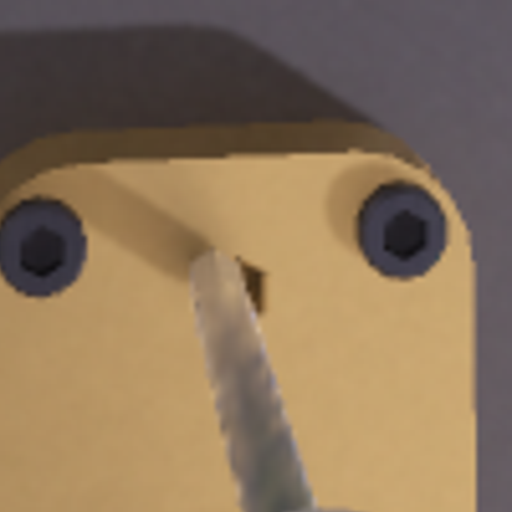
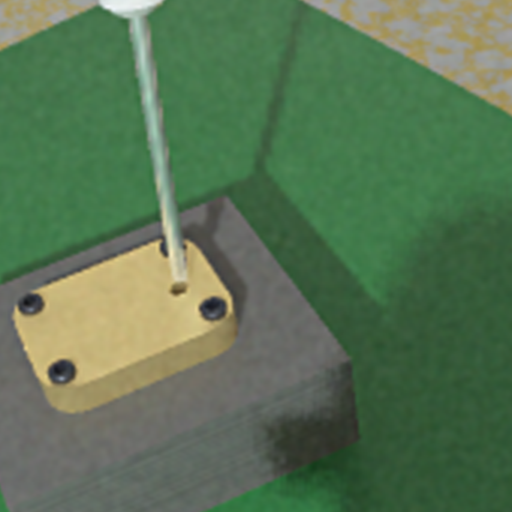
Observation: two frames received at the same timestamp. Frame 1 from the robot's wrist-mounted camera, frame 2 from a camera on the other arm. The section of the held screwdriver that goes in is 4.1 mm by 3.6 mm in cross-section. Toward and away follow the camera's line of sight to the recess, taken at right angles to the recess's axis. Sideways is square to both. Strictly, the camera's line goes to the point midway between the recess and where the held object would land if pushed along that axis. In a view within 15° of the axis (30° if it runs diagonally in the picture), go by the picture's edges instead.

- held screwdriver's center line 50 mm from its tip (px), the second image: (150, 98)
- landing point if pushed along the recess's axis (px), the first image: (211, 272)
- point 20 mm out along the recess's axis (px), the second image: (162, 225)
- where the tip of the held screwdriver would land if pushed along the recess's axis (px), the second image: (182, 281)
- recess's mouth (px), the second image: (178, 288)
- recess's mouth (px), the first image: (234, 293)
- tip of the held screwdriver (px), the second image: (181, 277)
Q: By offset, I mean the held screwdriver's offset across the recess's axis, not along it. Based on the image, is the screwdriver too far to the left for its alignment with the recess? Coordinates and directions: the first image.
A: Yes
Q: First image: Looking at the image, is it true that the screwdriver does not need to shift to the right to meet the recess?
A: No
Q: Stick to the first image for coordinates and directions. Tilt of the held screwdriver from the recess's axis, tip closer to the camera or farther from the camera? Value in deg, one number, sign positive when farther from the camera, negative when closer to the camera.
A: 5.1
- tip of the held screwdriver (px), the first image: (213, 277)
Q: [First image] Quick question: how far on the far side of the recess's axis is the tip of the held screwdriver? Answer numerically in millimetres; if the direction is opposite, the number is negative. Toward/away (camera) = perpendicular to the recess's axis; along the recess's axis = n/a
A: -2
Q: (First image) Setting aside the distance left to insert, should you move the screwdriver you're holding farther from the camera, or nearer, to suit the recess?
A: Farther
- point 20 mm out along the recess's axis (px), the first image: (277, 392)
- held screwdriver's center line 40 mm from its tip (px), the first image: (261, 446)
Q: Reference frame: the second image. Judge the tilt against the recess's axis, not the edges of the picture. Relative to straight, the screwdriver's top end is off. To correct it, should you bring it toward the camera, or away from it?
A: toward
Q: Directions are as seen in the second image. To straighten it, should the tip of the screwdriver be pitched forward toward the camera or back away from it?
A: The tip should be pitched back away from the camera.
